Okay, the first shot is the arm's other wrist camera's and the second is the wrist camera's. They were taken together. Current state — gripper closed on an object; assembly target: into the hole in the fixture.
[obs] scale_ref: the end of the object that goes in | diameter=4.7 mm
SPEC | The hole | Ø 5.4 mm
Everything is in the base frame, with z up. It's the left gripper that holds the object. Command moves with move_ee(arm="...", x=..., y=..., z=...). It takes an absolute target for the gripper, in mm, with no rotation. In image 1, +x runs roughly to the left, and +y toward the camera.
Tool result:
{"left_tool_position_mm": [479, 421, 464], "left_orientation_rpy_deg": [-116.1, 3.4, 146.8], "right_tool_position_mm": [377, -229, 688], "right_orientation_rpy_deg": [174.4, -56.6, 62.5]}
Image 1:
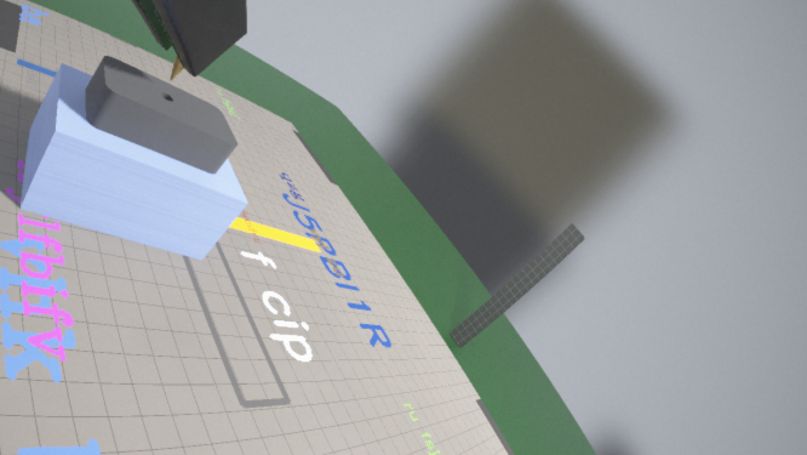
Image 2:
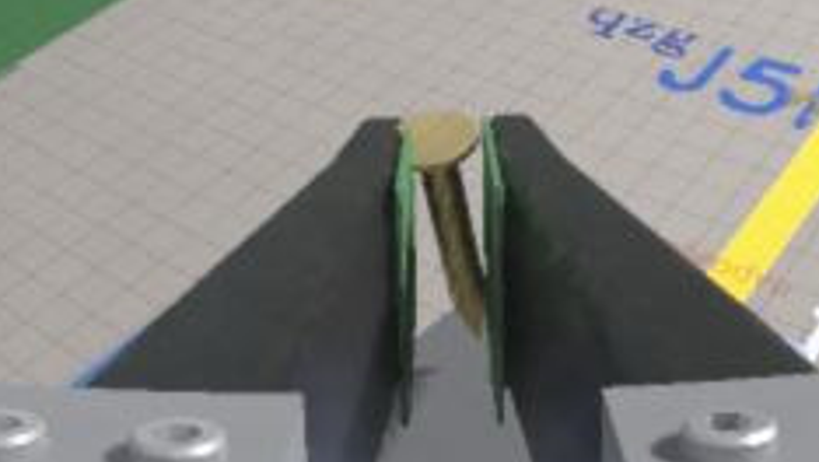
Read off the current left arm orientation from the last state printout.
[-116.1, 3.4, 146.8]
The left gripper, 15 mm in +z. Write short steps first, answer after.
Now at [479, 421, 464]
Move by [0, 0, 15]
x: 479 + 0 = 479
y: 421 + 0 = 421
z: 464 + 15 = 479
Answer: move_ee(arm="left", x=479, y=421, z=479)
